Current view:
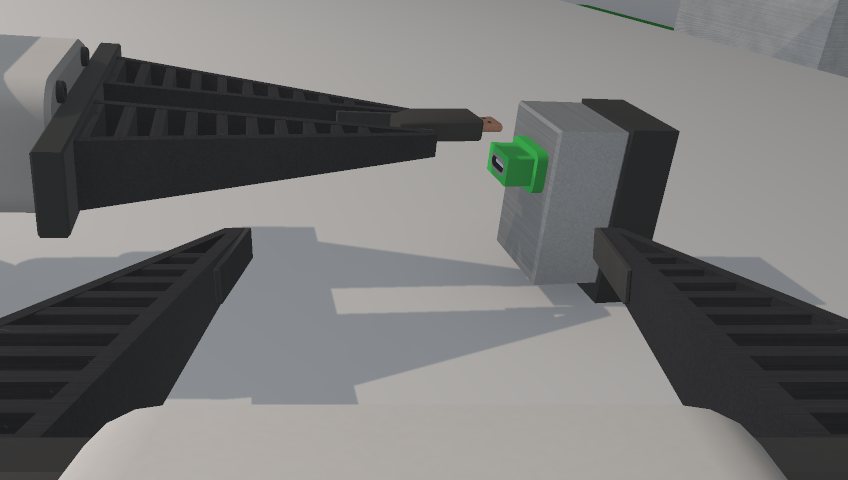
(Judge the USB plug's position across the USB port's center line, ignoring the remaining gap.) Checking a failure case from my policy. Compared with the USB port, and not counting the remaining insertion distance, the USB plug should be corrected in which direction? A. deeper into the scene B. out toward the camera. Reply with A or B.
A

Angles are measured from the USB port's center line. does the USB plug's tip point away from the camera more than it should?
yes

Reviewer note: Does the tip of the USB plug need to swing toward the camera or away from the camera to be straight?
The tip needs to swing 5° toward the camera.

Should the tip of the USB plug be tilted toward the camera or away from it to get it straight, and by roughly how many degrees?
Toward the camera, 5°

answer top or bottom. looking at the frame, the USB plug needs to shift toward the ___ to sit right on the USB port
bottom

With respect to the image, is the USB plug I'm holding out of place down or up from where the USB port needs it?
up

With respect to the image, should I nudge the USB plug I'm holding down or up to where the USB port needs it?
down

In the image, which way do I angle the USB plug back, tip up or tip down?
Tip down

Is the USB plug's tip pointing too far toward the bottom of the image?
No
